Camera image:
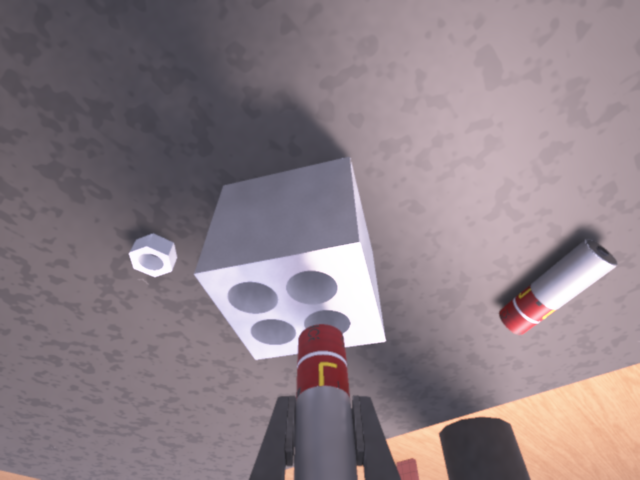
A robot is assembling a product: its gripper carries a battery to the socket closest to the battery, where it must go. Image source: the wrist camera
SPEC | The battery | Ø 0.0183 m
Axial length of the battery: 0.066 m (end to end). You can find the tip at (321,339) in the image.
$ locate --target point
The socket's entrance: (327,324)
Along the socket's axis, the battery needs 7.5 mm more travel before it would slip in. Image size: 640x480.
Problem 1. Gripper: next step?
Swing the battery's tail end 8° farther from the camera, pivoting on its tip. Move the battery 2.6 mm right. Then push it straight in.
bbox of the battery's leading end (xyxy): [298, 323, 344, 354]
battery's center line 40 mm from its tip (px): (324,441)
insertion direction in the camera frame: [0.00, -0.67, 0.74]
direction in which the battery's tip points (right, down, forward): [-0.02, -0.56, 0.83]
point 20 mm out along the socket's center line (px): (328,369)
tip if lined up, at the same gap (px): (327,340)
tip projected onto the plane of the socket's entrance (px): (321,323)
